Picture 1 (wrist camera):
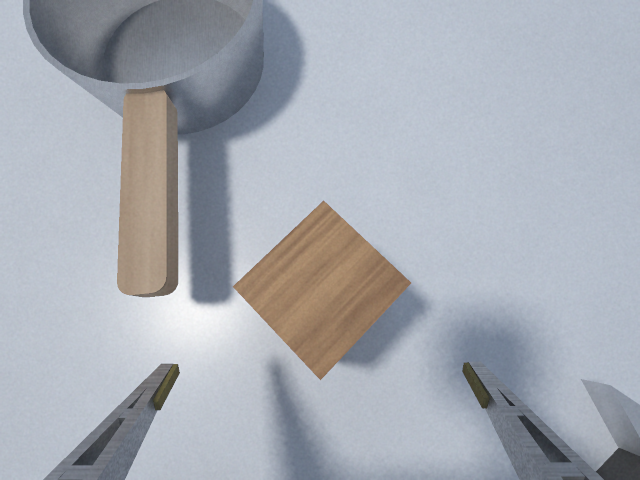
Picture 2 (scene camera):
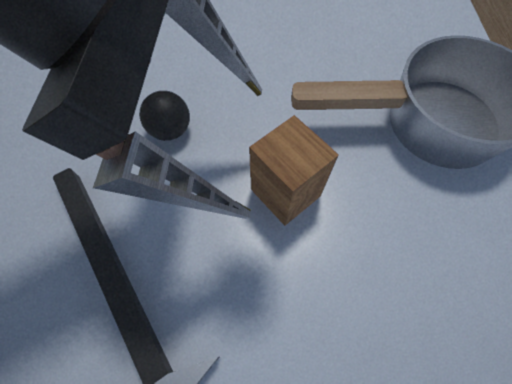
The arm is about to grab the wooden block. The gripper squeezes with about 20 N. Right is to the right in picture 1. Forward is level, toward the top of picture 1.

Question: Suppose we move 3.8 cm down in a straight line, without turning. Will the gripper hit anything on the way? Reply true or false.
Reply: false
